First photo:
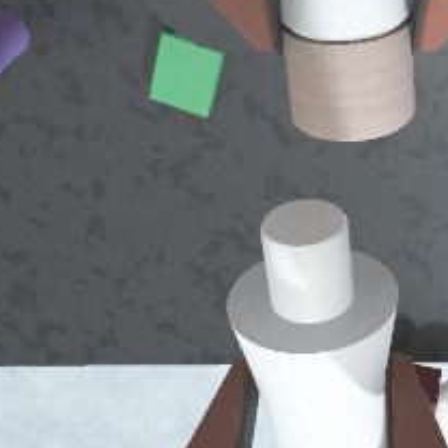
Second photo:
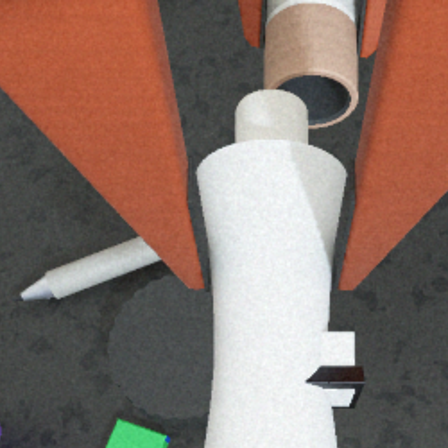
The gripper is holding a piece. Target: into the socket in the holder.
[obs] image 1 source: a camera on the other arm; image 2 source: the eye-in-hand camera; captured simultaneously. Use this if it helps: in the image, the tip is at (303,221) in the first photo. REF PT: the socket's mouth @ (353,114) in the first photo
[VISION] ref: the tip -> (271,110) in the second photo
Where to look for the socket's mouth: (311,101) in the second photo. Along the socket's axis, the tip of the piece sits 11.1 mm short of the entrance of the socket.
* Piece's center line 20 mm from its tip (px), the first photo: (316,326)
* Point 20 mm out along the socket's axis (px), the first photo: (361,225)
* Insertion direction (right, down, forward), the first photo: [-0.07, -0.85, -0.52]
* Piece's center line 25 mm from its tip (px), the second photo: (271,239)
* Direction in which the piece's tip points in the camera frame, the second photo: [0.00, -0.98, 0.21]
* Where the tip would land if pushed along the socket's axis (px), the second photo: (272,57)
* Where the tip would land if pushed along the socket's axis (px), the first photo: (296,156)

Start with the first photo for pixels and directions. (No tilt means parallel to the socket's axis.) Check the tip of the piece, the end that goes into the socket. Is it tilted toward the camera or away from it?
Toward the camera

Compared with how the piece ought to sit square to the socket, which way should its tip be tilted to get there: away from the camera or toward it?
Away from the camera

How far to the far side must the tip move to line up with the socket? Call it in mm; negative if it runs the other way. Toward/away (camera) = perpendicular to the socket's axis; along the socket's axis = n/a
11.8

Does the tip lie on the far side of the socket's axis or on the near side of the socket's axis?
Near side
